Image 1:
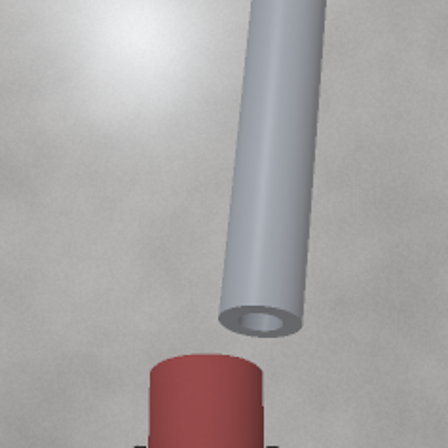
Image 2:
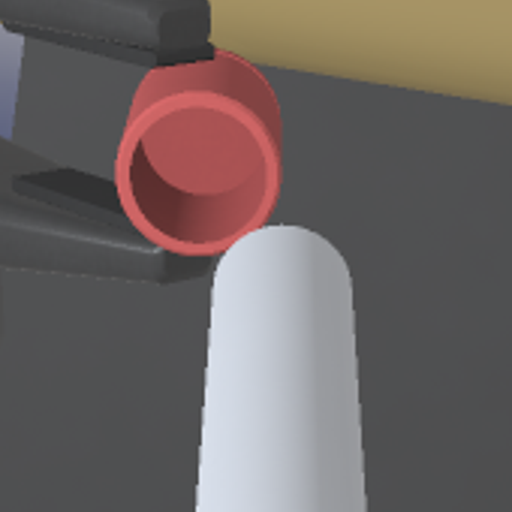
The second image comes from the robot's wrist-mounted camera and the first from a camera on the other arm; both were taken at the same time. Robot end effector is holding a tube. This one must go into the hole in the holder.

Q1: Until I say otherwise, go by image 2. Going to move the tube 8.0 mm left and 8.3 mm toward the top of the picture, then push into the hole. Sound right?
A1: Not yet. Swing the tube's rear end 6° toward the top of the picture, pivoting on its tip. Then make that move, and slide it straight in.
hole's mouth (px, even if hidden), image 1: [206, 372]
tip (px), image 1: [260, 322]
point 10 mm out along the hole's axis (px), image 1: [206, 306]
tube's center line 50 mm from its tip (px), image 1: [284, 49]
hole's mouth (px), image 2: [198, 176]
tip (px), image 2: [282, 291]
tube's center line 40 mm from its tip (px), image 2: [281, 482]
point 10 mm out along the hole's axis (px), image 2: [195, 201]
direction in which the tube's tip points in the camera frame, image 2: [0.00, -0.50, 0.86]
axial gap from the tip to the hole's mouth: 10.8 mm
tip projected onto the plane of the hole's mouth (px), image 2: [282, 260]
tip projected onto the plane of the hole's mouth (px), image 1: [261, 389]
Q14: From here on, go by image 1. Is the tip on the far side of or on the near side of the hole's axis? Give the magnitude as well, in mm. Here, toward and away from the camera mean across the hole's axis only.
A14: far side, 8.3 mm
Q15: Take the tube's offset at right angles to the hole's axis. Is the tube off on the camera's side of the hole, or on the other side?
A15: the other side
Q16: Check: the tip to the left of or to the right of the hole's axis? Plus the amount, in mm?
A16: right, 8.0 mm
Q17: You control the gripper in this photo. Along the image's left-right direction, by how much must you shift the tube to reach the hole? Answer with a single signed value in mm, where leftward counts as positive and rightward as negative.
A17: +8.0 mm
